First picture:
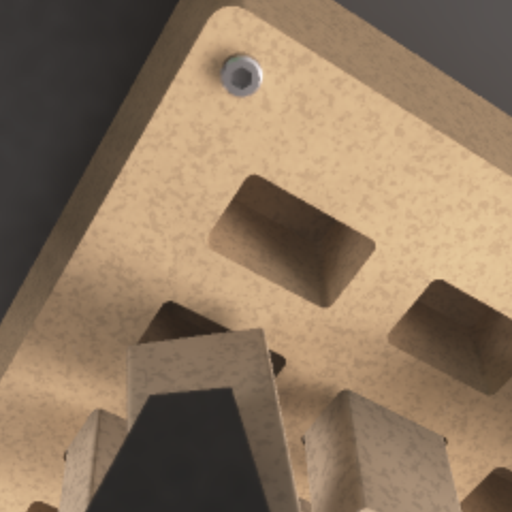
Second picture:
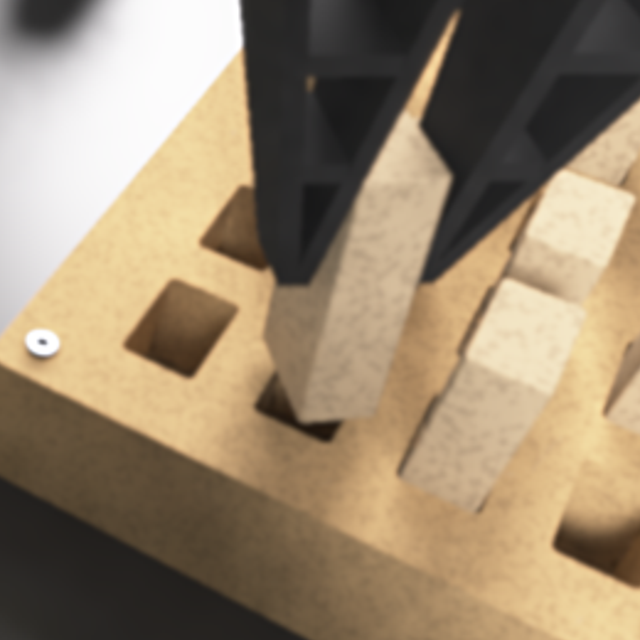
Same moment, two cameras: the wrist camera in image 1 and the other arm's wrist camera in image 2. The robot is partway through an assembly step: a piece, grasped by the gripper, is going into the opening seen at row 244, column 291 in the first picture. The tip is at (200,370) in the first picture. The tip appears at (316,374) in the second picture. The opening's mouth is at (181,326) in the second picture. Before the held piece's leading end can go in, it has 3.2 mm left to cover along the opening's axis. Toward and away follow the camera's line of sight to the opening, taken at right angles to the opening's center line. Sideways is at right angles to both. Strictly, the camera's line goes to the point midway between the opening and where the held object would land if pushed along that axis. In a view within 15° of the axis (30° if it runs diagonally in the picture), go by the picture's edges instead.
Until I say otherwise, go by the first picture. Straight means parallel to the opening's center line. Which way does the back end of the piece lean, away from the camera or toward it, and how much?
Toward the camera, 5 degrees.

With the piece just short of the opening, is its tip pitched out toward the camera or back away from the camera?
Back away from the camera

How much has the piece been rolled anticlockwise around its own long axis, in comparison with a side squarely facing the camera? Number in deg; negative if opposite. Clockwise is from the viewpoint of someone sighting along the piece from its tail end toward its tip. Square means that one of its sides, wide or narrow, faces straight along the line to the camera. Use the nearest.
+3

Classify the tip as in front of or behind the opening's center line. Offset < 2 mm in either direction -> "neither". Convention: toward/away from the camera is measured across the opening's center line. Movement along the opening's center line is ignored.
Behind

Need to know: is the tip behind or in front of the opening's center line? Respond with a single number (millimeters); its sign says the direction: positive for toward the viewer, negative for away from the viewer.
-14

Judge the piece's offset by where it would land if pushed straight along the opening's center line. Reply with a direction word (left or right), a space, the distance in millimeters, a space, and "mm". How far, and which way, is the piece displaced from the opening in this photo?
left 11 mm

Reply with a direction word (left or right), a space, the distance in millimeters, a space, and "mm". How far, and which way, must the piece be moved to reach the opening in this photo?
right 11 mm

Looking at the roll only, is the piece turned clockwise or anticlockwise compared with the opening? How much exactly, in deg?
38° anticlockwise
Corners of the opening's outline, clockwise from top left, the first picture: (250,170), (380,243), (327,311), (201,244)
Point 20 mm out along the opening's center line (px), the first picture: (302,346)
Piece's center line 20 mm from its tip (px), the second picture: (348,254)
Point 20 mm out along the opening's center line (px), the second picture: (218,215)
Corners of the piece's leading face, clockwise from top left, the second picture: (259,334), (332,328), (376,417), (299,423)
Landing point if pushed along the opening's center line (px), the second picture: (308,391)
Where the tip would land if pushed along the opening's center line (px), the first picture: (200,354)
